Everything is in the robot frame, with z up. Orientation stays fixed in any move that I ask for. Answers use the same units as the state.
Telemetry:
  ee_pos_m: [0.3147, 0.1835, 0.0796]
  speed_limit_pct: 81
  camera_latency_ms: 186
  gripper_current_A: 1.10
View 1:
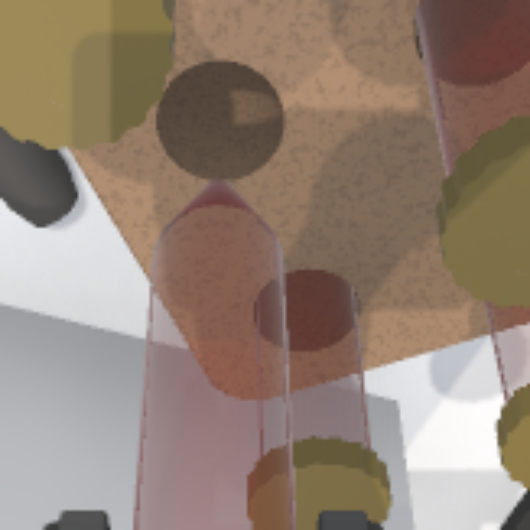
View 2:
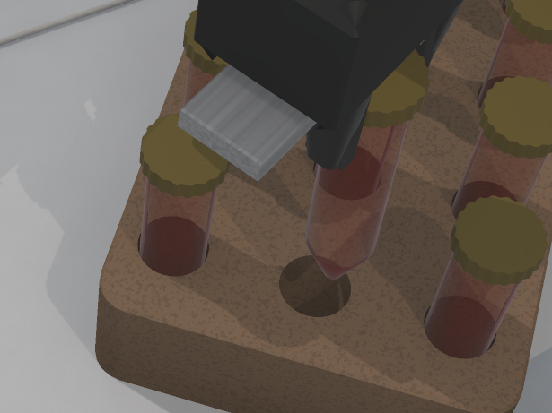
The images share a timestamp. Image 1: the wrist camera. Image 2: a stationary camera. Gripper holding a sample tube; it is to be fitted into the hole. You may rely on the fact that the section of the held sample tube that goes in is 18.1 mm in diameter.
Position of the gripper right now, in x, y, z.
[0.3147, 0.1835, 0.0796]
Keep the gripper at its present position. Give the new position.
[0.3147, 0.1835, 0.0796]
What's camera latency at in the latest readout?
186 ms
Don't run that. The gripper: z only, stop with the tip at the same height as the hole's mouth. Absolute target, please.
[0.3147, 0.1835, 0.0681]
